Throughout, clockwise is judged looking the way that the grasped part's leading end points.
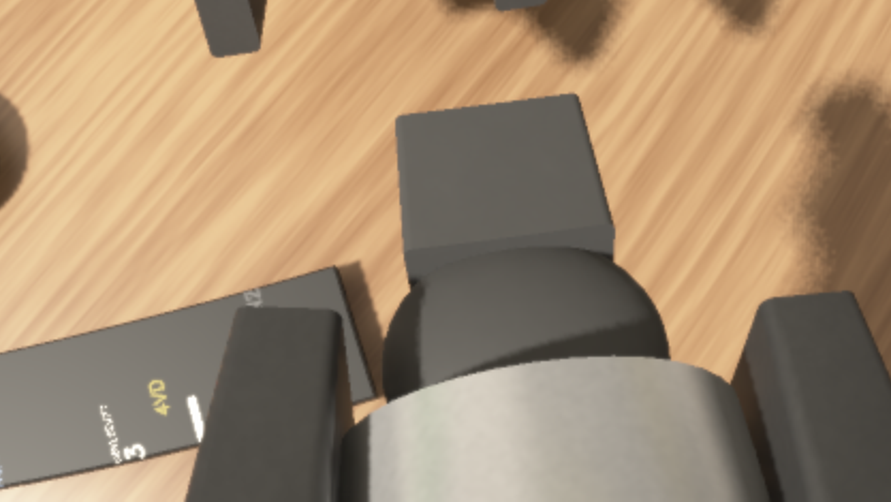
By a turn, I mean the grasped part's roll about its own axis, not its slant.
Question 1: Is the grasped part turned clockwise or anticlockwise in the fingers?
anticlockwise
